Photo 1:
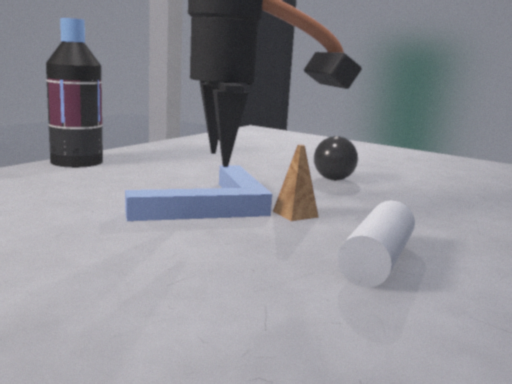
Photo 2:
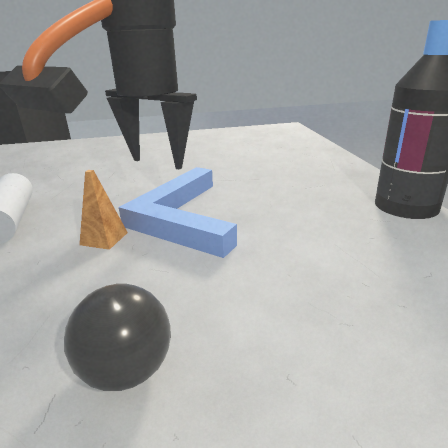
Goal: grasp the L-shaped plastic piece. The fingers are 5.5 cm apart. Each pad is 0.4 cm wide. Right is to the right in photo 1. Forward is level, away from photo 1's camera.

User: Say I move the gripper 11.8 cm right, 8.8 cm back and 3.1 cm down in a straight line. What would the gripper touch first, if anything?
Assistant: The plastic rod
